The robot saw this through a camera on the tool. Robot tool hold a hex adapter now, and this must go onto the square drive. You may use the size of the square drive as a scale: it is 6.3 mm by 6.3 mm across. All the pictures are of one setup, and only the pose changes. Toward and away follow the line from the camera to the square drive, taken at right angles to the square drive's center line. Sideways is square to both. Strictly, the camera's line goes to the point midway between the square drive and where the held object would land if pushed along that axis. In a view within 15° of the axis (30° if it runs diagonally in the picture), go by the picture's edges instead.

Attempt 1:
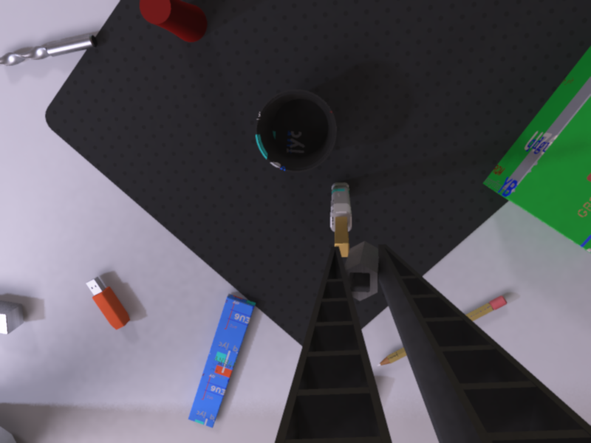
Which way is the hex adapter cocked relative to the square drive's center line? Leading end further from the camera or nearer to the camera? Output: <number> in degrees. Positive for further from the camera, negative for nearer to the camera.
5
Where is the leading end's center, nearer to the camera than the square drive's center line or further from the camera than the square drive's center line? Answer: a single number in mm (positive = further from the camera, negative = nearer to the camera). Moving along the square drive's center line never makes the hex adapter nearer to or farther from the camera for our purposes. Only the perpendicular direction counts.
-3.8
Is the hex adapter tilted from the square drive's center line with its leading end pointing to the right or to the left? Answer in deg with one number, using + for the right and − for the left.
6
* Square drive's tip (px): (341, 250)

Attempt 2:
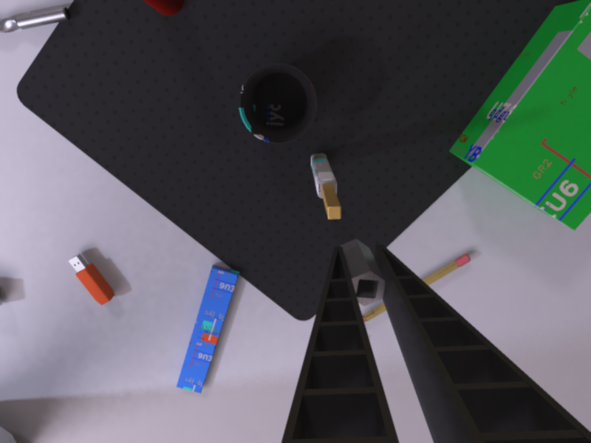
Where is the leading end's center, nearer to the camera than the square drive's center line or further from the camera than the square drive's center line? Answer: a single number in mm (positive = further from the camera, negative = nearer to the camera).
4.0
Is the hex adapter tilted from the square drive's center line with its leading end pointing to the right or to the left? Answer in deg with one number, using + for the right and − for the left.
-1
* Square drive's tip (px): (334, 213)

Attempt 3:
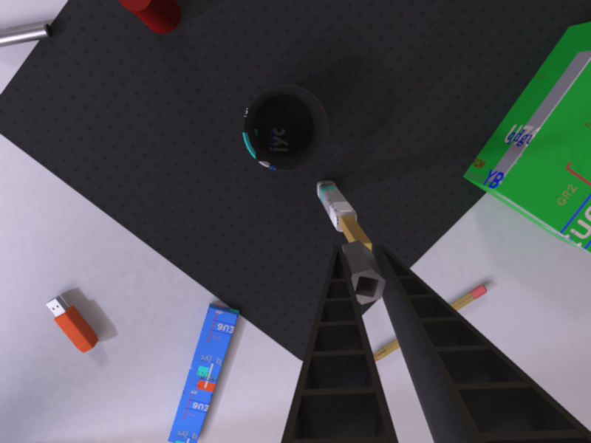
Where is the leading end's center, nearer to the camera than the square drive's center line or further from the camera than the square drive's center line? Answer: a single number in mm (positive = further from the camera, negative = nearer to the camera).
-5.9
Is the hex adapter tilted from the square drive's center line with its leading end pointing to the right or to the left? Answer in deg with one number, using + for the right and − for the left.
3
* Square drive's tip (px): (364, 250)

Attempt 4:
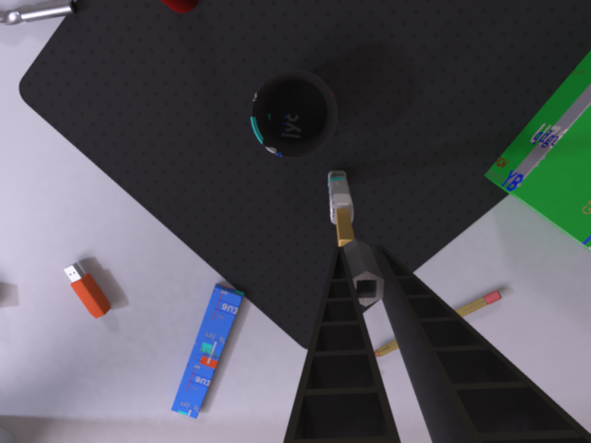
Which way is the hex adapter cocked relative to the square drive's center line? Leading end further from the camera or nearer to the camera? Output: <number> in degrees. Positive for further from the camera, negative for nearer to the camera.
-1
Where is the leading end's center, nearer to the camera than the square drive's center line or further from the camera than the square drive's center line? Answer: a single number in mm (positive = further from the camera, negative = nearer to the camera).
0.0
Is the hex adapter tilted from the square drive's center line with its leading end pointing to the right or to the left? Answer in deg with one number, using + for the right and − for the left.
-3
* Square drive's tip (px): (347, 247)

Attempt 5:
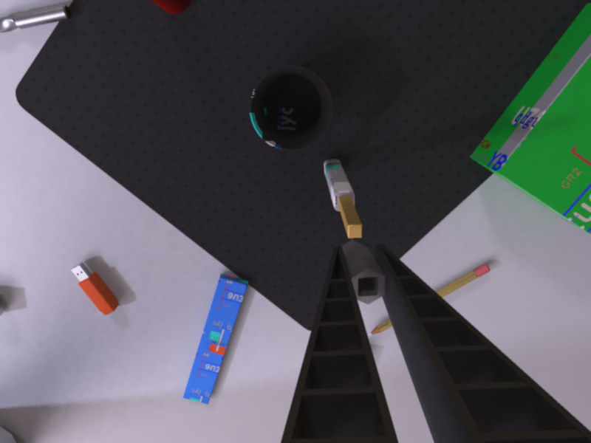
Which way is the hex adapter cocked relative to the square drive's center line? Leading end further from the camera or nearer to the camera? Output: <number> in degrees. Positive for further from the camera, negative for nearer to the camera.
2
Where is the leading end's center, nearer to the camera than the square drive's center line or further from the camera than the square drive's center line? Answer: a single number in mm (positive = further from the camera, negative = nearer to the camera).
-1.6
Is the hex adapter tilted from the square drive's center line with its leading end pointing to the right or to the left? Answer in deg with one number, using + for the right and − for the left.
-4
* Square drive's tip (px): (355, 231)

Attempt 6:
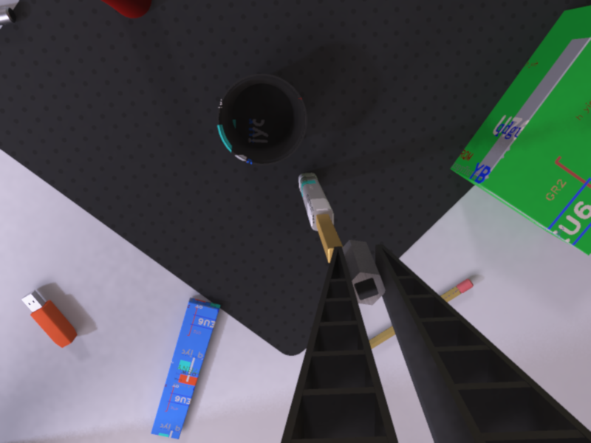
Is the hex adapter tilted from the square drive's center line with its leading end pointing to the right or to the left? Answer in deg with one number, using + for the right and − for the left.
4
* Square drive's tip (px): (336, 255)

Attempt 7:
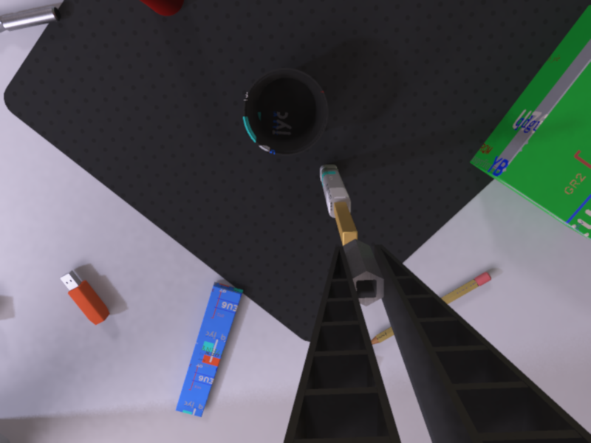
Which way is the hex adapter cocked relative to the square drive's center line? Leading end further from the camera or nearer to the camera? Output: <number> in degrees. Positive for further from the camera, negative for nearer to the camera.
0
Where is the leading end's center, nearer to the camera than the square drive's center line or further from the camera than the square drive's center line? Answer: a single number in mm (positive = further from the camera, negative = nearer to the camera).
0.0
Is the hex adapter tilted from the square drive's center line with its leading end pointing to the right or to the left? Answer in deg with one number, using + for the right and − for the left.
0
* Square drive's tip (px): (350, 239)

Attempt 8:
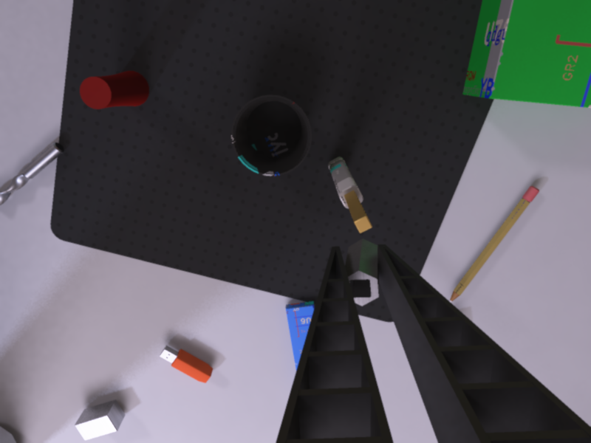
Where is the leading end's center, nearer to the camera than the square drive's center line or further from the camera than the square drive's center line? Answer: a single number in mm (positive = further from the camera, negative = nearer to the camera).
0.3
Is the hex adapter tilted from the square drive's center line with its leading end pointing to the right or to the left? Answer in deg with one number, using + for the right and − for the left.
10
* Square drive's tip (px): (363, 224)
